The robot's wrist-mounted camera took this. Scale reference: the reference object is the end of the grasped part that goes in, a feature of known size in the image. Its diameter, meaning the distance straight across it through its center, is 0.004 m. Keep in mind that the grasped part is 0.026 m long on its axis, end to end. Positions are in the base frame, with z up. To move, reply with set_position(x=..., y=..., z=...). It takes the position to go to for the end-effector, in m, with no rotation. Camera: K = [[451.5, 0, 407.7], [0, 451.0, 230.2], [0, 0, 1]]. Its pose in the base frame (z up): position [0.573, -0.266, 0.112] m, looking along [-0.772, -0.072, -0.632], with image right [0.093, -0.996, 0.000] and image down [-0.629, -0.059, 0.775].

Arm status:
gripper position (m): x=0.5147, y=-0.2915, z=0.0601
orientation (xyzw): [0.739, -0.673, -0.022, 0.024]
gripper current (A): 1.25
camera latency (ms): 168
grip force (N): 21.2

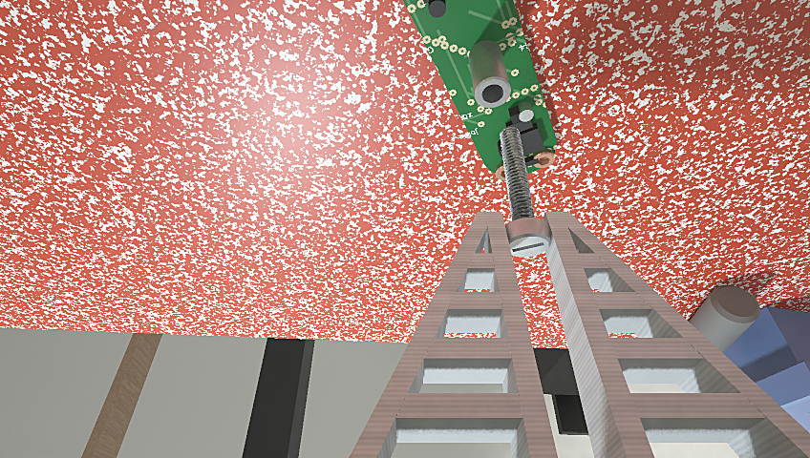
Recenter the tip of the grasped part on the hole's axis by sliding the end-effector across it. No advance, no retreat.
set_position(x=0.5099, y=-0.2918, z=0.0601)
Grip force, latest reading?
21.2 N
